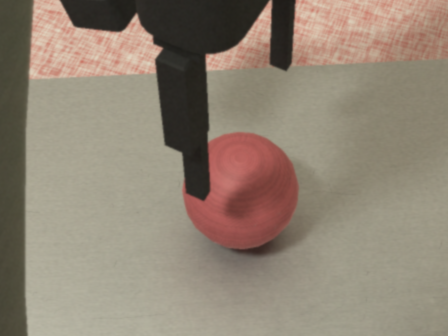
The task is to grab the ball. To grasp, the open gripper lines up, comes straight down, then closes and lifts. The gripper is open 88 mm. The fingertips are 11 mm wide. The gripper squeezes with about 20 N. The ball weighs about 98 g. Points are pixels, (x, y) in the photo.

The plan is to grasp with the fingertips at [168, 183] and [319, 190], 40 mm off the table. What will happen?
It's held firmly, and lifts cleanly.
